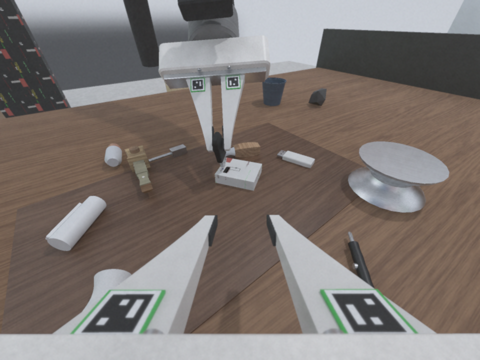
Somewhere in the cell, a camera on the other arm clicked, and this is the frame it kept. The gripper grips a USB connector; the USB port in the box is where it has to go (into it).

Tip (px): [223, 163]
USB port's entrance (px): [226, 169]
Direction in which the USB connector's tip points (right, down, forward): [0.12, 0.59, 0.80]
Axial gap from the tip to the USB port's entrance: 8 mm
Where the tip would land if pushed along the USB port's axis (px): [224, 169]
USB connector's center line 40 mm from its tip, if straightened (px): [221, 134]
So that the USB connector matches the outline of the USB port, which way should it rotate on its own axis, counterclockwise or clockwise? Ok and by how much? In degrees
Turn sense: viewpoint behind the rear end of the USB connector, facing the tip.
Can't tell exactly from this view: somewhere between 16° clockwise and 26° counterclockwise. A closer look or another angle would help.
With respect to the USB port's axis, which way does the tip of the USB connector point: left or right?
Right
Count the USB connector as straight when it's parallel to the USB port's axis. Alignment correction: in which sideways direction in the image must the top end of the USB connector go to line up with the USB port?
Right
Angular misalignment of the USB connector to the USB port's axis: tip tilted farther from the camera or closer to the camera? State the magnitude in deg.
Farther, 14°
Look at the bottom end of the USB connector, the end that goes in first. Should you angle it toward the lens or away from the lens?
toward
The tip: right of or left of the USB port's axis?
Left
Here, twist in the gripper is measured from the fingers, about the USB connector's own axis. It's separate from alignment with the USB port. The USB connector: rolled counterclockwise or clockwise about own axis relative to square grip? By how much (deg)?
Hard to tell from this view: probably between 52° clockwise and 9° clockwise. A closer look or another angle would help.
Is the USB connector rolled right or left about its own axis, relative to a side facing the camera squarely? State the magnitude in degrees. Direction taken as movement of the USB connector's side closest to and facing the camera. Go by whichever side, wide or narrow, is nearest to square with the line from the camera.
Unclear from this view: somewhere between 47° left and 4° left. A closer look or another angle would help.
